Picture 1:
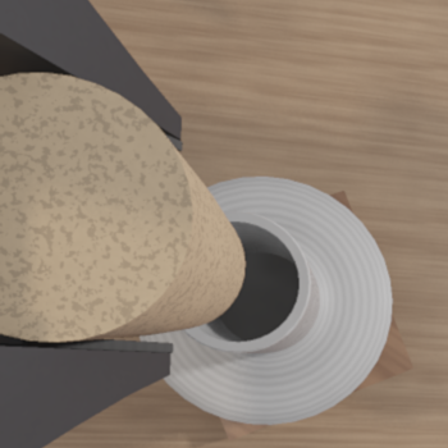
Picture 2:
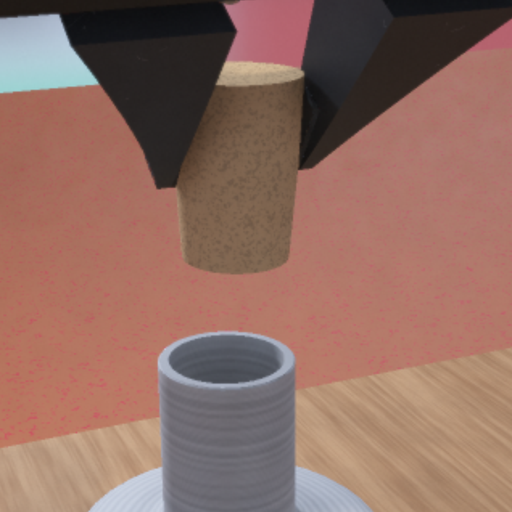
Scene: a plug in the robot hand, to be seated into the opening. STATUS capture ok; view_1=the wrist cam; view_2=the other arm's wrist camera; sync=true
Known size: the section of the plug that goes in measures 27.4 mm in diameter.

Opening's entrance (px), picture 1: (237,281)
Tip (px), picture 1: (174,263)
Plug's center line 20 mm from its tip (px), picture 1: (130,243)
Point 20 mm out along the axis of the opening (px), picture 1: (217,269)
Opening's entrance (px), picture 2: (226,358)
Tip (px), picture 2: (235,255)
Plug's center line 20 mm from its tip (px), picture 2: (235,170)
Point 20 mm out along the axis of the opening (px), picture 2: (225,279)
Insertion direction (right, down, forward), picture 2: [0.03, 0.96, 0.28]
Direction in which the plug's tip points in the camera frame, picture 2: [0.01, 0.96, 0.29]
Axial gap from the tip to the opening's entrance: 27.7 mm
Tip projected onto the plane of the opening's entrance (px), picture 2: (236,366)
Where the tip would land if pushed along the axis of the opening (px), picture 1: (211,281)
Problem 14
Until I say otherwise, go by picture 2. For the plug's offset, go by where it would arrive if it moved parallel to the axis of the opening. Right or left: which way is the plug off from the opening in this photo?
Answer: It's off to the right.
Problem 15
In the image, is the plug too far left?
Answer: No
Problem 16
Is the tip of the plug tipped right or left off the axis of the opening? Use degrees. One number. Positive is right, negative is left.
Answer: -1.1
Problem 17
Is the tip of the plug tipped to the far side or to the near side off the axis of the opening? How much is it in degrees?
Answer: 0.7° to the far side
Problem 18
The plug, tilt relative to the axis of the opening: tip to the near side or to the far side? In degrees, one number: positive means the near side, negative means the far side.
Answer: -0.7
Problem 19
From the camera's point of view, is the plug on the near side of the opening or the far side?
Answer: The near side.
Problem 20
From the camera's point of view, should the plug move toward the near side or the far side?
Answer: Toward the far side.
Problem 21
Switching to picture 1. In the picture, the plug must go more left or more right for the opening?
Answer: More right
